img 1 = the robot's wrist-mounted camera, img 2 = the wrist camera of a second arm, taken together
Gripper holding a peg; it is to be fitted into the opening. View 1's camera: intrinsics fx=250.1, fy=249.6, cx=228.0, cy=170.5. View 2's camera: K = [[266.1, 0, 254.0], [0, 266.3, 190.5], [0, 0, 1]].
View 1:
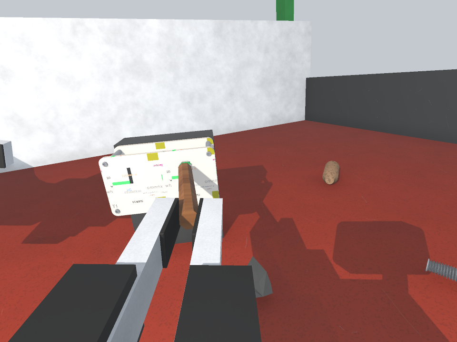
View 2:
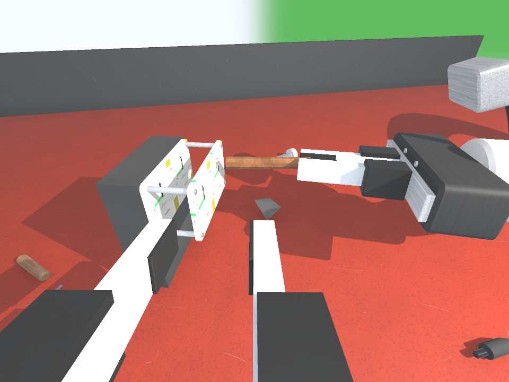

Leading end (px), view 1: (184,169)
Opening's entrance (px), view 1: (185,167)
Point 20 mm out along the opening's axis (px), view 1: (184,175)
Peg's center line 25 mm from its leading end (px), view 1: (185,179)
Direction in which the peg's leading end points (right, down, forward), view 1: [-0.19, -0.33, 0.92]
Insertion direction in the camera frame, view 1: [-0.09, -0.34, 0.94]
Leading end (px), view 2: (226,162)
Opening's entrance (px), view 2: (217,163)
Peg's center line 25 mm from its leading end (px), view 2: (250,162)
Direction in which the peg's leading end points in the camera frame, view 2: [-1.00, -0.01, 0.03]
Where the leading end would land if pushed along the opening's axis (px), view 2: (216,162)
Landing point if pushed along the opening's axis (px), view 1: (185,165)

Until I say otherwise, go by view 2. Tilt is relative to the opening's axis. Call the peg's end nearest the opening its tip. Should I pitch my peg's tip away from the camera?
Yes.

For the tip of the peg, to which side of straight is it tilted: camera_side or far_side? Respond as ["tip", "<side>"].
["tip", "camera_side"]
